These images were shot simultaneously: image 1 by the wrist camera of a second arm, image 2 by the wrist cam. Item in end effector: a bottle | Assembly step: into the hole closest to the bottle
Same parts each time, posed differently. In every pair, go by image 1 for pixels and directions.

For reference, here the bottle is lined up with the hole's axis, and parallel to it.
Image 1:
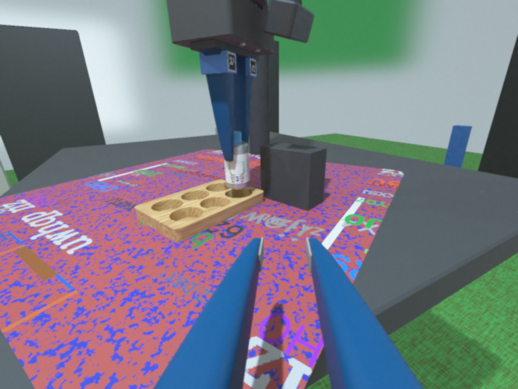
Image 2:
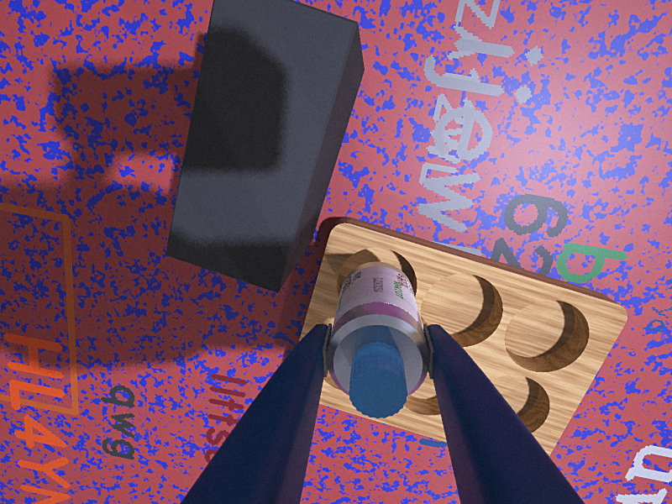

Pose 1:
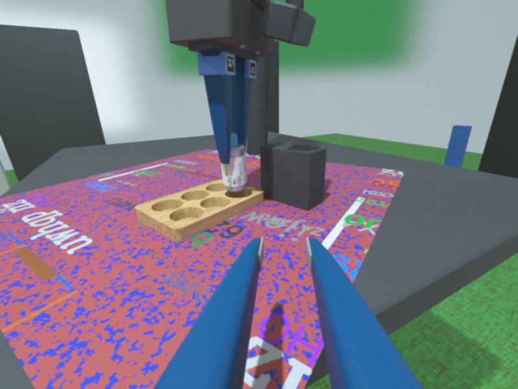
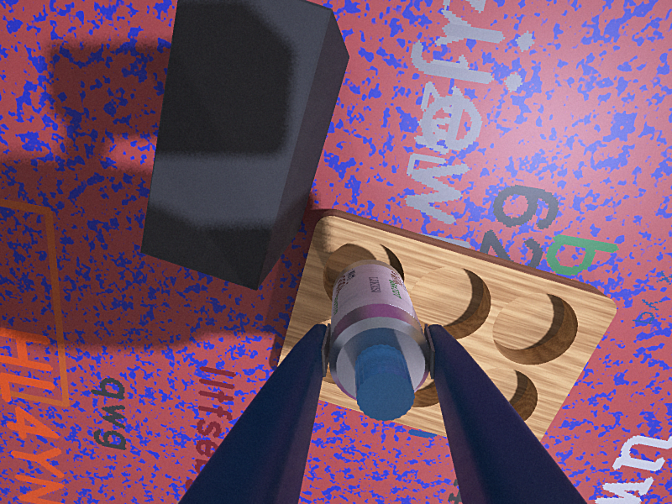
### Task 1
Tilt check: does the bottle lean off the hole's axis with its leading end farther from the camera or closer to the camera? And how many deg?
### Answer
Farther, 4°
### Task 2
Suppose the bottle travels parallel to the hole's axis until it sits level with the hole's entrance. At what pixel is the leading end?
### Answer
(236, 193)
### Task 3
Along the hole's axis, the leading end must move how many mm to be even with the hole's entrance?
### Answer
7.1 mm

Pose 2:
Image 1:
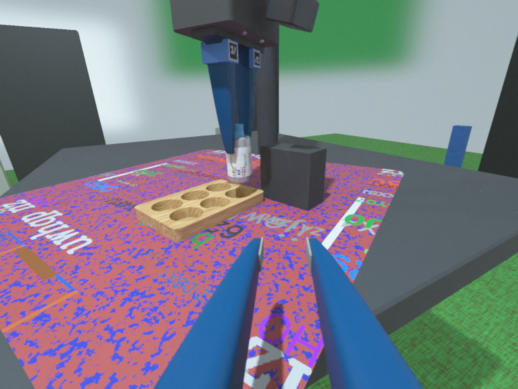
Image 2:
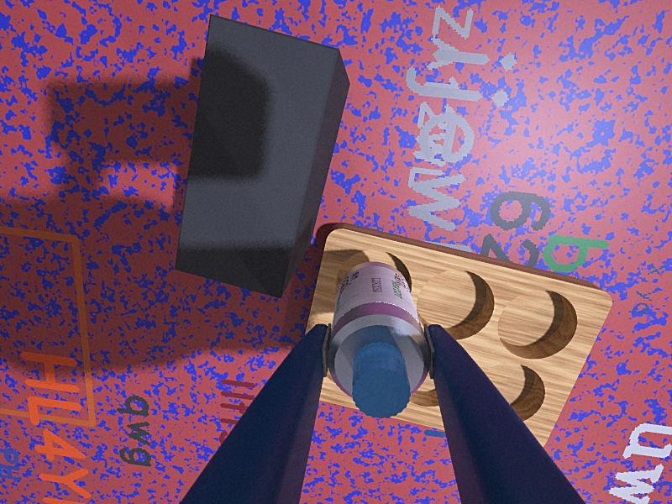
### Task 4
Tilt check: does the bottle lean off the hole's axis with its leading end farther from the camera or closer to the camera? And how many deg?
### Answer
Farther, 1°
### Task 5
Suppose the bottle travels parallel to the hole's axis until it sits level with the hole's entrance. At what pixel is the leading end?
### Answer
(241, 193)
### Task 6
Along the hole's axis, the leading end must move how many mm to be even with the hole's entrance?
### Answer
16.5 mm
